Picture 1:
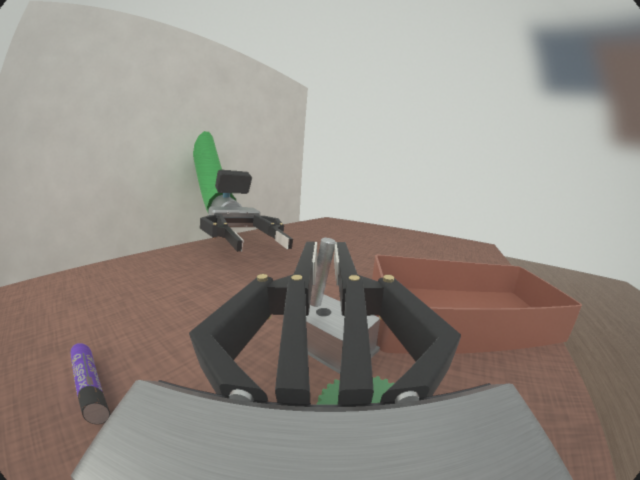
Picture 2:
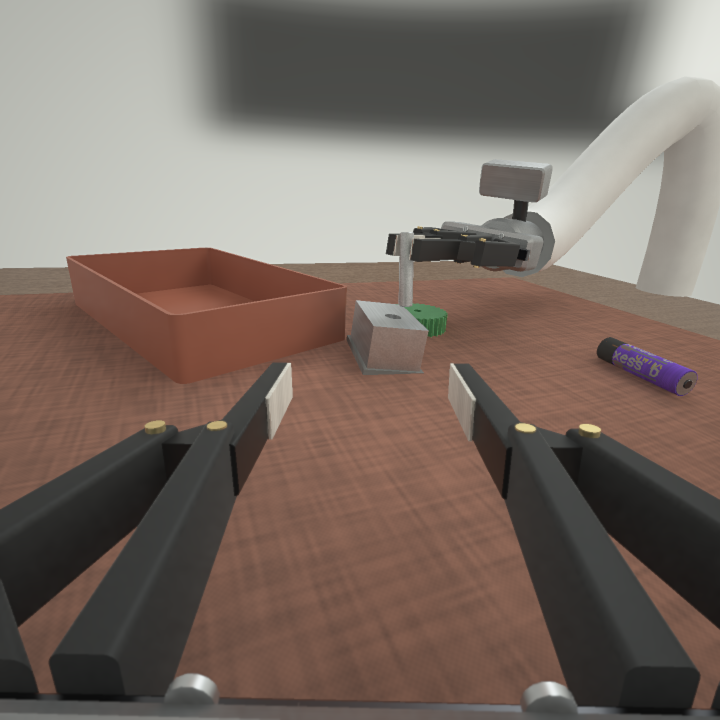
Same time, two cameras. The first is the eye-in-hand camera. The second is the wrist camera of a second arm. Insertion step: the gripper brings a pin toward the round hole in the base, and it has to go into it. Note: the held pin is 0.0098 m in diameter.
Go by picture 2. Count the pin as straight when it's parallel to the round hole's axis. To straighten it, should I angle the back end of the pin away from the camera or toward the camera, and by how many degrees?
Toward the camera, 6.2 degrees
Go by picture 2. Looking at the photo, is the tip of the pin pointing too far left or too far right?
It's pointing too far right.
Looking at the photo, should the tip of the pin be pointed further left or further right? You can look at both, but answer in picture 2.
It should be pointed further left.
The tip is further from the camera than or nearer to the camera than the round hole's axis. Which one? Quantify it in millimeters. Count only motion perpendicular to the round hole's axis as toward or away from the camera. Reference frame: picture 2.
1.0 mm nearer
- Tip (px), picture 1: (314,303)
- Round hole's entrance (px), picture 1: (323,312)
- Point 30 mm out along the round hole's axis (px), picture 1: (323,276)
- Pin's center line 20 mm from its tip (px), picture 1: (319,279)
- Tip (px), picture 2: (405,306)
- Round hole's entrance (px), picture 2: (393,316)
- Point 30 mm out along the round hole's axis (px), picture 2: (400,274)
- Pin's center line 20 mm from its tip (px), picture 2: (406,277)
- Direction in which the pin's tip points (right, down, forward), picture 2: [0.01, 0.97, 0.24]
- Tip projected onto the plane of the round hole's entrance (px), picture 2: (403,318)
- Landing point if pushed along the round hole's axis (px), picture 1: (314,314)
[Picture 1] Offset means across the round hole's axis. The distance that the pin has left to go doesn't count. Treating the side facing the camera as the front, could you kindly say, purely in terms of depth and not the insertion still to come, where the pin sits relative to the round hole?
In front of it
